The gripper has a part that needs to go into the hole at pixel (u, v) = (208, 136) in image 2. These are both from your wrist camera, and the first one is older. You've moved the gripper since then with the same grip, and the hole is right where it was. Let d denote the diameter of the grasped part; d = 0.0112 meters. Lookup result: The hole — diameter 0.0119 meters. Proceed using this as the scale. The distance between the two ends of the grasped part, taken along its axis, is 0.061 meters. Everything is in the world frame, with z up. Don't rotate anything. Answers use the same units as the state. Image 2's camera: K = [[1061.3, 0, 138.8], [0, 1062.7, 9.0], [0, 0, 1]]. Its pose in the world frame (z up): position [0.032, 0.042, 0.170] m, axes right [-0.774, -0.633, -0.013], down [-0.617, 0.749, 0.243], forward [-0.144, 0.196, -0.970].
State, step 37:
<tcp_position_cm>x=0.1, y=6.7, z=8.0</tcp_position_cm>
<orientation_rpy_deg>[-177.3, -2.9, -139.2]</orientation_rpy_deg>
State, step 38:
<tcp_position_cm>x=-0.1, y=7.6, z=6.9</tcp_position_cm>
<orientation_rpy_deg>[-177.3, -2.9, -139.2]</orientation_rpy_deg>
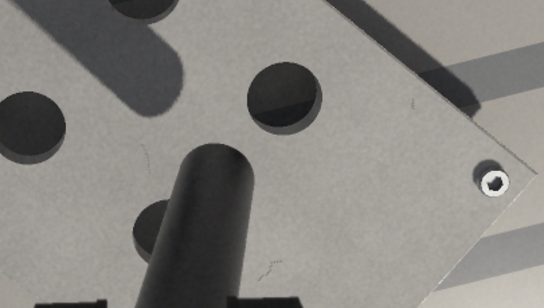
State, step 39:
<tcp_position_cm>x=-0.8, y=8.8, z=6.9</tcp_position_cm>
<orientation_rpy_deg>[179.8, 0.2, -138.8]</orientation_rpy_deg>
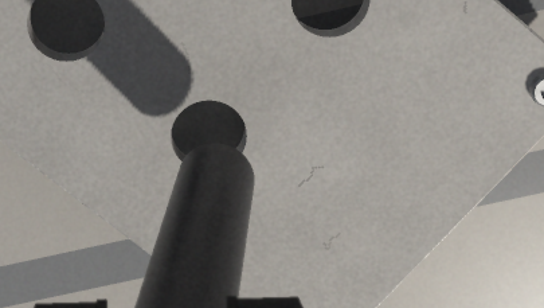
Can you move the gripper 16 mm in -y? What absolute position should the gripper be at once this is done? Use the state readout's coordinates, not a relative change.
x=-0.8, y=7.2, z=6.9
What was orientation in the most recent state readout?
[179.8, 0.2, -138.8]
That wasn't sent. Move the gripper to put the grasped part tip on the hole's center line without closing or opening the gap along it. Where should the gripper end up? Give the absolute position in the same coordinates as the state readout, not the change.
x=-0.7, y=8.7, z=6.9
